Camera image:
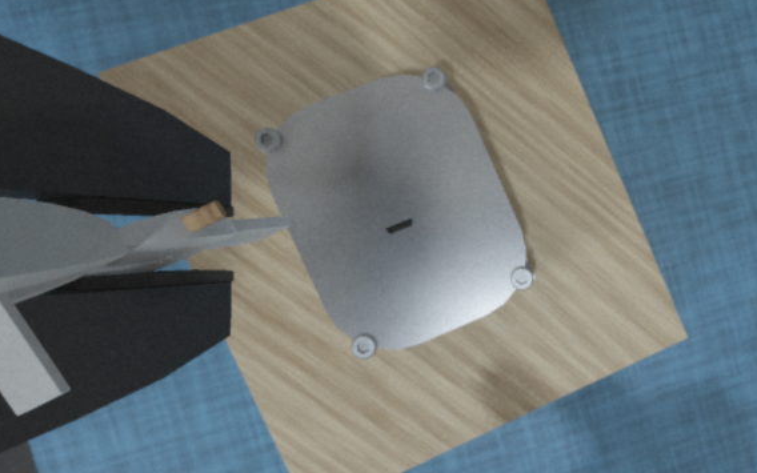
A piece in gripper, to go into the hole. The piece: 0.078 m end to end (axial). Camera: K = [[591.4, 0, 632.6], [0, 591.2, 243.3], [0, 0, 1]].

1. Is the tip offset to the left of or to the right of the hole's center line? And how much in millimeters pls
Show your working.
Tip at (275, 229), hole at (399, 226)
Gap along the axis ≈ 68.1 mm
Pushed straight in, it lands at (378, 235)
Its miss has a component of 20.9 px to the left
Scale that way ≈ 3.73 px/mm
Offset = 20.9 / 3.73 = 5.6 mm
Final answer: Left, 5.6 mm
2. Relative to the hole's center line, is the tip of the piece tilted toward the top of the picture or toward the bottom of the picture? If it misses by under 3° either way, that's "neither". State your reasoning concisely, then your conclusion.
Tip at (275, 229)
30 mm back along its center line: (154, 243)
If it were straight, that would be at (165, 223)
The difference has a component of 20.2 px toward the bottom of the picture
At about 8.47 px/mm, that's 20.2 / 8.47 = 2.4 mm
Its tail end leans asin(2.4 / 30) = 5° that way, so its tip points toward the top of the picture
Final answer: Up
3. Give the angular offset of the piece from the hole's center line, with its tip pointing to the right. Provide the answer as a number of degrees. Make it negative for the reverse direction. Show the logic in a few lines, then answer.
Tip at (275, 229)
30 mm back along its center line: (154, 243)
If it were straight, that would be at (165, 223)
The difference has a component of 11.7 px to the left
At about 9.48 px/mm, that's 11.7 / 9.48 = 1.2 mm
Its tail end leans asin(1.2 / 30) = 2° that way, so its tip points to the right
Final answer: 2
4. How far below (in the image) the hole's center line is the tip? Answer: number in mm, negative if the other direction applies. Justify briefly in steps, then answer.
Tip at (275, 229), hole at (399, 226)
Gap along the axis ≈ 68.1 mm
Pushed straight in, it lands at (378, 235)
Its miss has a component of 8.8 px toward the bottom of the picture
Scale that way ≈ 3.54 px/mm
Offset = 8.8 / 3.54 = 2.5 mm
Final answer: 2.5
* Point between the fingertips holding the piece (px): (215, 243)
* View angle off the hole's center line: 12°
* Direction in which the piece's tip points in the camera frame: [-0.13, -0.08, 0.99]
